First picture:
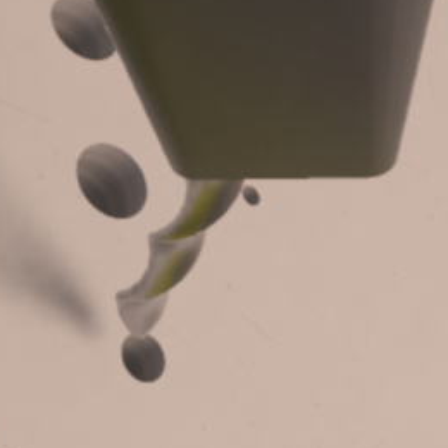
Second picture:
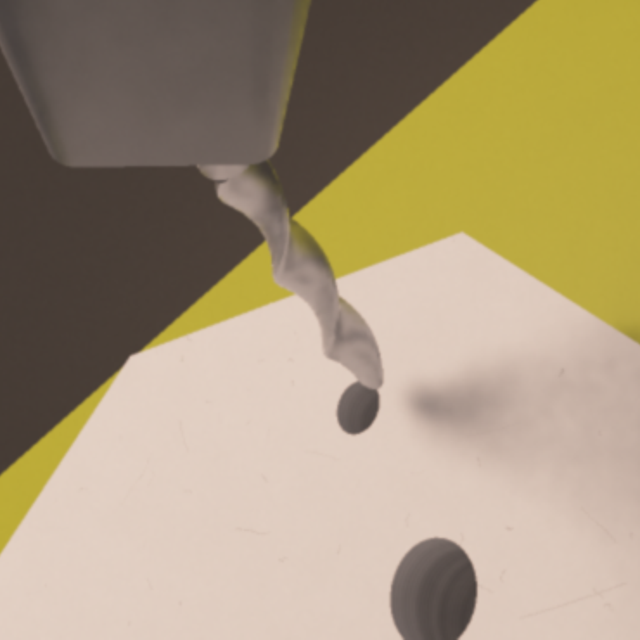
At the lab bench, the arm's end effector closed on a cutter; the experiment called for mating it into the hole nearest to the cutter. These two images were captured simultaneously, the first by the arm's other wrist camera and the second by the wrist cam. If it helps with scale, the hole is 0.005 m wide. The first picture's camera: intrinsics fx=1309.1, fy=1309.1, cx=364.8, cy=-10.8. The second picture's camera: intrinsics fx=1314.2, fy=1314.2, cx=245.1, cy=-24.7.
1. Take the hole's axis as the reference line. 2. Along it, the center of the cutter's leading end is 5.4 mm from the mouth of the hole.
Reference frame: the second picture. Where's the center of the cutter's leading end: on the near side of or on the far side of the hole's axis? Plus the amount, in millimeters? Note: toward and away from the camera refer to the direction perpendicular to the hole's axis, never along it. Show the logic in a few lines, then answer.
The second picture: leading end at (365, 370), hole at (358, 407)
The first picture: leading end at (131, 316), hole at (143, 357)
Let g be the gap along the axis, d the offset away from the second picture's camera, and s the offset downward in the second picture
s ≈ -3.1 mm
In the second picture it looks 0.7 mm out along the axis: 0.68 g + 0.73 d + 0.01 s = 0.7
In the first picture it looks -3.6 mm across the axis (down is positive): 0.99 d - 0.11 s = -3.6
Solving: g = 5.3 mm, d = -4.0 mm
=> 4.0 mm to the near side
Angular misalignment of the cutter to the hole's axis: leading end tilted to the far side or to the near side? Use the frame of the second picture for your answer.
Far side
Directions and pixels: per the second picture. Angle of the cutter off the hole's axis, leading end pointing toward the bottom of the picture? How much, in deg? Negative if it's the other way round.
16
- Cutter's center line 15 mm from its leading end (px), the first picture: (175, 242)
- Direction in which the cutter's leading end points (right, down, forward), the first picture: [-0.37, 0.59, 0.72]
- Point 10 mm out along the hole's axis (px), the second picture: (287, 369)
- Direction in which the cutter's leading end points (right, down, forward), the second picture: [0.37, 0.68, 0.63]
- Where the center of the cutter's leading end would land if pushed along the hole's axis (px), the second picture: (402, 391)
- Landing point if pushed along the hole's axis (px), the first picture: (98, 338)
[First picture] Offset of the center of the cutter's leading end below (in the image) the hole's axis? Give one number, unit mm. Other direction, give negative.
-3.7
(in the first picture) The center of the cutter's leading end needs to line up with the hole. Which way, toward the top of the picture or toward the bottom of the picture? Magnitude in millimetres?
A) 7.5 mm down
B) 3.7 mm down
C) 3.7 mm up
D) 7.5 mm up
B
